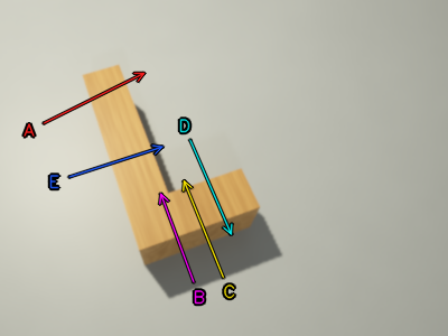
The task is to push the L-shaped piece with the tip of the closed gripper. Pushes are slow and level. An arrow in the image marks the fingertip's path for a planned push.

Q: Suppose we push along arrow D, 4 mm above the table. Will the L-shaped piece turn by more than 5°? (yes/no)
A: yes
